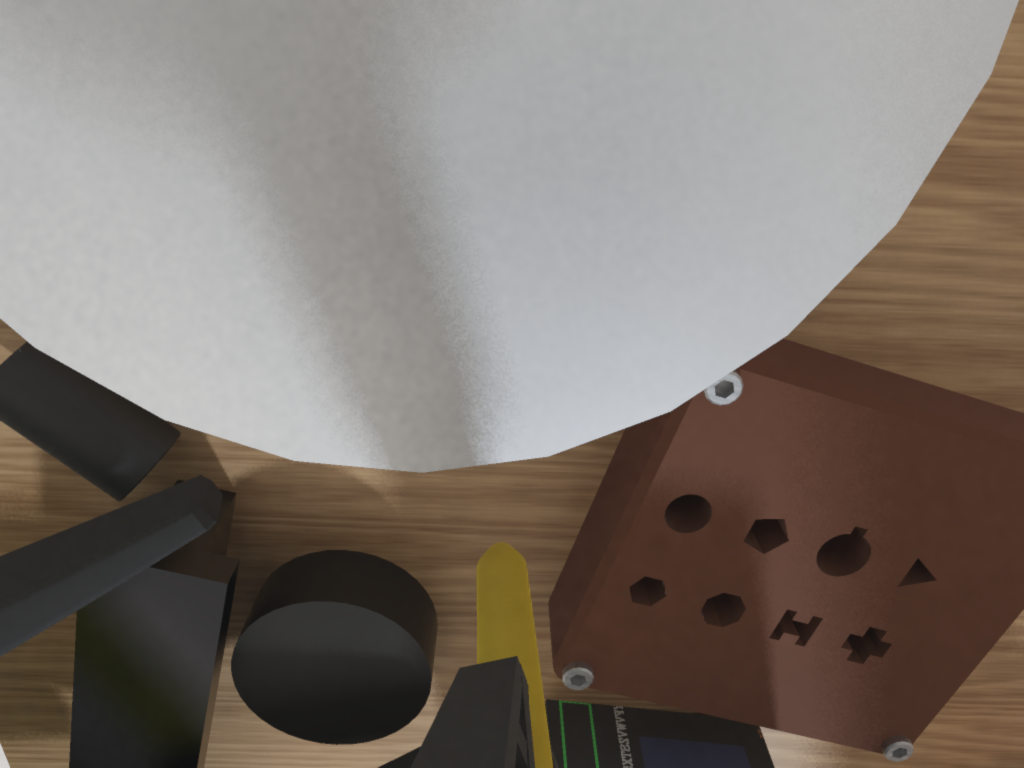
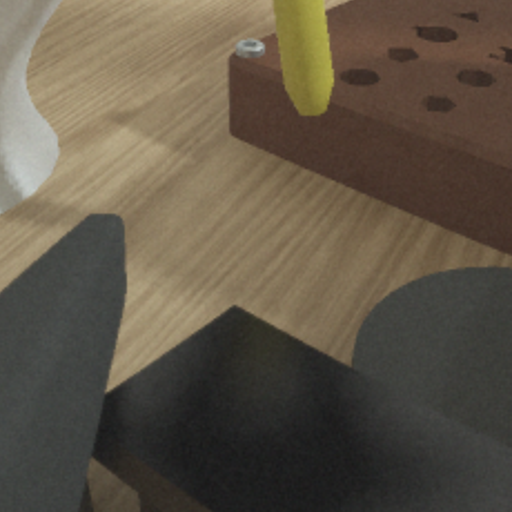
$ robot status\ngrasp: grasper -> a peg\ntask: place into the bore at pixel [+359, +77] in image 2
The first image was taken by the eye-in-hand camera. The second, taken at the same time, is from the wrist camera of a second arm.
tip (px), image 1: [500, 554]
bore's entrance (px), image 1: [688, 514]
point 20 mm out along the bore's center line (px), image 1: [714, 584]
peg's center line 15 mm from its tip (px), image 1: [503, 600]
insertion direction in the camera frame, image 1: [-0.01, -0.44, 0.90]
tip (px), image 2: [312, 110]
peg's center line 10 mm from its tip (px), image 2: [305, 59]
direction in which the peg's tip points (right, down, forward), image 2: [0.15, 0.94, 0.29]
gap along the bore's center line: 9.1 mm
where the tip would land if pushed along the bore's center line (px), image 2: [311, 153]
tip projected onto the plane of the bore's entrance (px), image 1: [501, 524]
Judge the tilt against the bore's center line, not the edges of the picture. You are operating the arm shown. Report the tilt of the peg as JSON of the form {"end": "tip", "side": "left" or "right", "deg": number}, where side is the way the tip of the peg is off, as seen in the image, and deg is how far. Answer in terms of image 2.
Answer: {"end": "tip", "side": "right", "deg": 8.8}
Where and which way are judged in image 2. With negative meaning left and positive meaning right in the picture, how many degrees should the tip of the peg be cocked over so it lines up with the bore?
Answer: -8.8°
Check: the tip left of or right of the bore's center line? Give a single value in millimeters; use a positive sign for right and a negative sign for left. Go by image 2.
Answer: -9.2
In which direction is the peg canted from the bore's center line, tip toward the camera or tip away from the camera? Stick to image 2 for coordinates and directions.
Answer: toward
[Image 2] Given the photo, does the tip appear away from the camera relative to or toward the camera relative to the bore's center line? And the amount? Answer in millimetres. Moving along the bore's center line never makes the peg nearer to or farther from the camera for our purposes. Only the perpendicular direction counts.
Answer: 35.4 mm toward
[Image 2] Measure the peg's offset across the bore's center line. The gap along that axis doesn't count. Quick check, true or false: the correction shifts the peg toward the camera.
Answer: False
